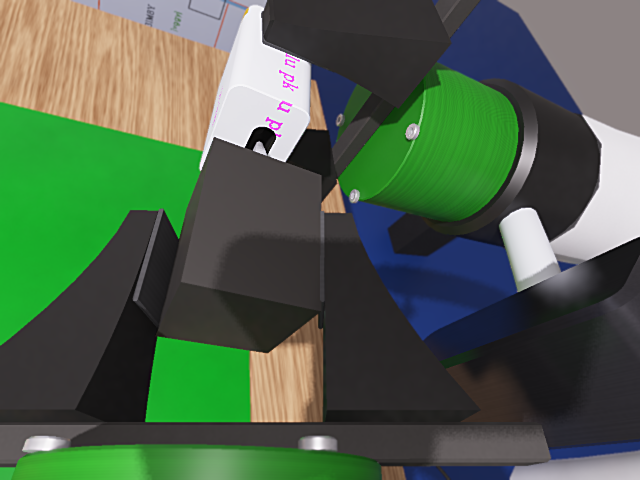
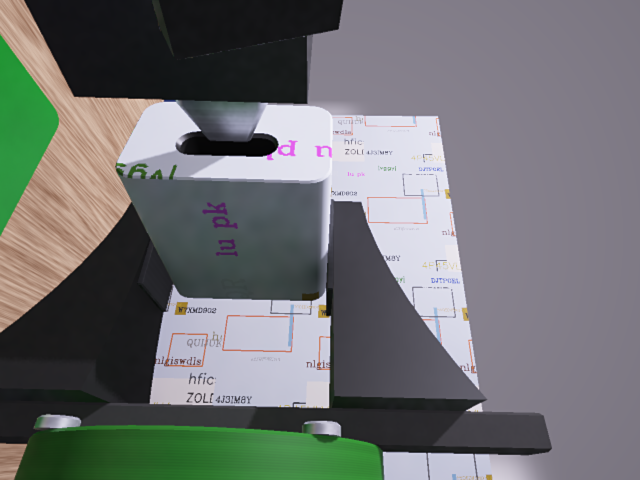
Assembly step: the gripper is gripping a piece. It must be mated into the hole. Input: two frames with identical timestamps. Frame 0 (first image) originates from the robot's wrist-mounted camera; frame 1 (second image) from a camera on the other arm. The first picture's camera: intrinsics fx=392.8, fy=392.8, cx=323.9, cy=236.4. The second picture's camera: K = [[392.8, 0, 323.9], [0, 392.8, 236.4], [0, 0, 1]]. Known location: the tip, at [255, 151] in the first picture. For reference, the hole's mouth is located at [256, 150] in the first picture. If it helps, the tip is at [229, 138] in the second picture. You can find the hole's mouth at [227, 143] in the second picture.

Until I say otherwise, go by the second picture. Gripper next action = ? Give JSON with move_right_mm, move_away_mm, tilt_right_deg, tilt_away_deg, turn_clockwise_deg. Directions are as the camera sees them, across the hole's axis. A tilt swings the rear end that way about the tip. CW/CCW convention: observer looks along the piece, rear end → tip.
{"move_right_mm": -0.6, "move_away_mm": -0.2, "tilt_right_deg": 0, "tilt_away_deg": 0, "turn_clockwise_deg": 0}
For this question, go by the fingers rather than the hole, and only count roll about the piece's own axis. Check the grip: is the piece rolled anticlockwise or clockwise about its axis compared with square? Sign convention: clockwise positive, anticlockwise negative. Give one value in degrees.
+26
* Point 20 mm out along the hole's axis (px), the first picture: [249, 206]
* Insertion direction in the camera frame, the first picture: [0.00, -0.83, 0.56]
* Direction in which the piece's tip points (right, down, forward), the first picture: [0.00, -0.83, 0.56]
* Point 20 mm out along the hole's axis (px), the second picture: [202, 21]
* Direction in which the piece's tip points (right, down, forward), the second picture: [-0.02, 0.63, 0.78]
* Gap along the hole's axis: 0.10 cm
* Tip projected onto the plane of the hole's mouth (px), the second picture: [230, 142]
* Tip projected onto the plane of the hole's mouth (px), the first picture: [256, 148]
